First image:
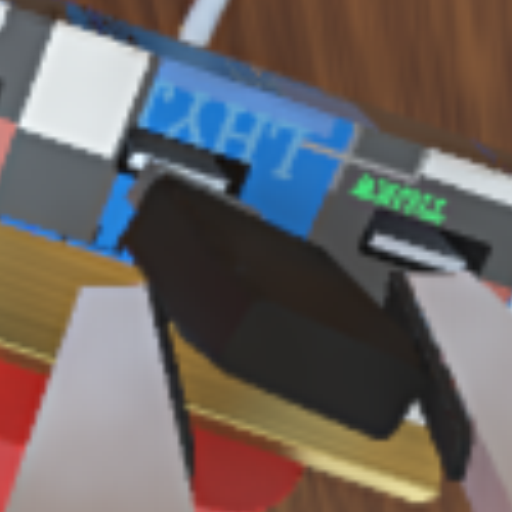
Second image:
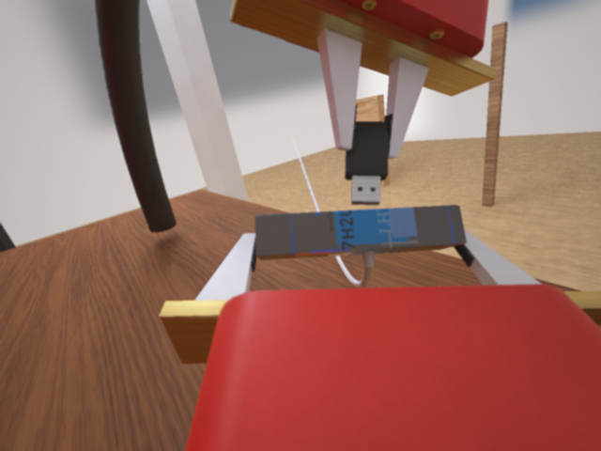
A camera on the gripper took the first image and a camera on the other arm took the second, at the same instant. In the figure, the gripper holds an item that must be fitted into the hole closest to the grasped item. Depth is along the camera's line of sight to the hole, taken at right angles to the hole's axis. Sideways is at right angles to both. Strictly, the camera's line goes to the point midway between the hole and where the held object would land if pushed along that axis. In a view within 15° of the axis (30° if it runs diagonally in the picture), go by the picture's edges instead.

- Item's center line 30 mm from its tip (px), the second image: (366, 140)
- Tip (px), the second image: (365, 203)
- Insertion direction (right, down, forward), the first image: [0.03, -0.36, 0.93]
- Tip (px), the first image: (190, 202)
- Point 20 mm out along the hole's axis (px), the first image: (212, 231)
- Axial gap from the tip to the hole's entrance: 5 mm

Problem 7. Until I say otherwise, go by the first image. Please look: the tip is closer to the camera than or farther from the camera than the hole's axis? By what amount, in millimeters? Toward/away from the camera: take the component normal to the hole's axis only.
Farther, 2 mm

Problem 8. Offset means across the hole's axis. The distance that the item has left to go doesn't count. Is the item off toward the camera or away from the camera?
away from the camera
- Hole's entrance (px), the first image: (182, 167)
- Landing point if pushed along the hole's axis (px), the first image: (183, 188)
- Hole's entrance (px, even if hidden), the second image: (363, 215)

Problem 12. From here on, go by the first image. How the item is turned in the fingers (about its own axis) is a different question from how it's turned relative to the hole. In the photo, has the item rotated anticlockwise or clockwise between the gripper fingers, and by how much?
It has rotated 29° clockwise between the fingers.

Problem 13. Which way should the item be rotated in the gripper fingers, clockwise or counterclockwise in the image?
Counterclockwise
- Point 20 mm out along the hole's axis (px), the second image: (358, 172)

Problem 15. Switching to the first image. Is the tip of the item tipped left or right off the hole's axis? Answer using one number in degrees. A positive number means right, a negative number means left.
-6

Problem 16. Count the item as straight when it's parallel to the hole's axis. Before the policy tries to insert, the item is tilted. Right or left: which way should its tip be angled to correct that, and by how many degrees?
Right, 6 degrees

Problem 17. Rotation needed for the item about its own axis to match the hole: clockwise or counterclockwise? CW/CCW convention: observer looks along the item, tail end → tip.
Counterclockwise

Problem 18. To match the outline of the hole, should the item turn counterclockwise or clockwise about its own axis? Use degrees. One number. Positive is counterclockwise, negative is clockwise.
8
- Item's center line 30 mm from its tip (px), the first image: (289, 328)
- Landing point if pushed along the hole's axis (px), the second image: (366, 214)

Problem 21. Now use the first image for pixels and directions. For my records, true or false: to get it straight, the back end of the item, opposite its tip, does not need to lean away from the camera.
True

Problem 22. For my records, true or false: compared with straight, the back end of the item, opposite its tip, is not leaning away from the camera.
False
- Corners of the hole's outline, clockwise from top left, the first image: (131, 123), (253, 164), (233, 211), (113, 171)

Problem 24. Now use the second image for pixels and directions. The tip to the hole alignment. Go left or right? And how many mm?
Left, 1 mm

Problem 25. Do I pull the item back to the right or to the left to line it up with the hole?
left

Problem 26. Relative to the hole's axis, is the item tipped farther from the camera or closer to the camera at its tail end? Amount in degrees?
Farther, 3 degrees

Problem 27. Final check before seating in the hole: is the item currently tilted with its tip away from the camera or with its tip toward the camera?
It is tilted with its tip 3° toward the camera.

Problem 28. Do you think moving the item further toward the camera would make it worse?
Yes

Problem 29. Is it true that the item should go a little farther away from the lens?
Yes
